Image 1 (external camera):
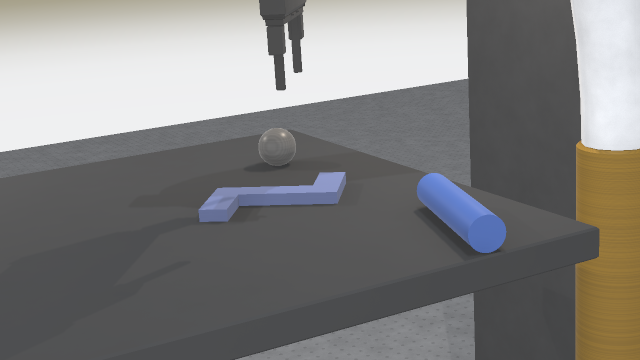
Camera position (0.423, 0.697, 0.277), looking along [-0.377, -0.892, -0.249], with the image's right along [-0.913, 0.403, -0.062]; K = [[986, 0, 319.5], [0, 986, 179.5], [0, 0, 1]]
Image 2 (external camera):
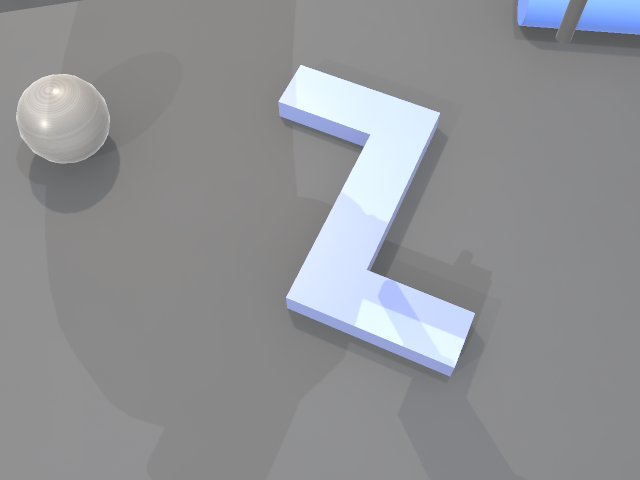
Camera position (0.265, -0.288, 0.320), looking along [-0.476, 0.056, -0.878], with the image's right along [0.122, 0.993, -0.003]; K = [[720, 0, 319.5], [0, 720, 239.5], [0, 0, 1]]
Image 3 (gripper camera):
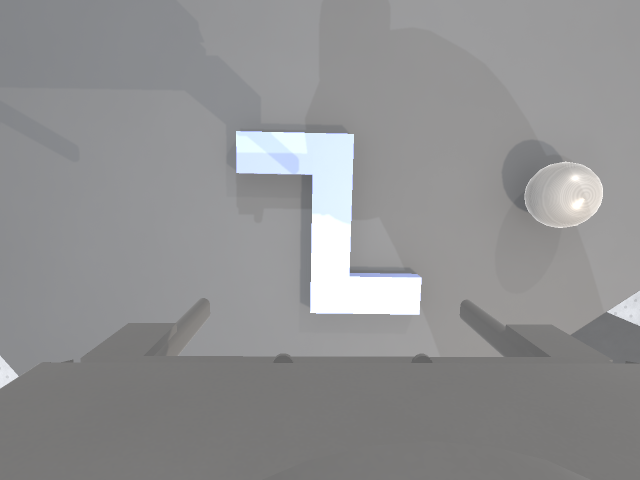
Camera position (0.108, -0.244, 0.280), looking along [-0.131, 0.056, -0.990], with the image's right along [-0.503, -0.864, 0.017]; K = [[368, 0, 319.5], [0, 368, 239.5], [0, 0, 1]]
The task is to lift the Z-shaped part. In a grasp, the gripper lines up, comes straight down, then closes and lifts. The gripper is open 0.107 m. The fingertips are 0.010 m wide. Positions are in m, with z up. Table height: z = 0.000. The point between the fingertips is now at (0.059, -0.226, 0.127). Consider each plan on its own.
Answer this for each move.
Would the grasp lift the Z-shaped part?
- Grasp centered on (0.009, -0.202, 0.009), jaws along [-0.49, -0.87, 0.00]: No.
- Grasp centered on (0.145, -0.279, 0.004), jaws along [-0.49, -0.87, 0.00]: No.
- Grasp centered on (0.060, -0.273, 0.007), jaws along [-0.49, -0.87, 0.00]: Yes.
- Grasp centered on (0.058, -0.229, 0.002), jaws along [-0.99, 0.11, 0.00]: No.
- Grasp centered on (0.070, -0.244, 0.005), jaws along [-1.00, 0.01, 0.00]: No.
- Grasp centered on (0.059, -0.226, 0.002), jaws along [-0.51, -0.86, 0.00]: Yes.
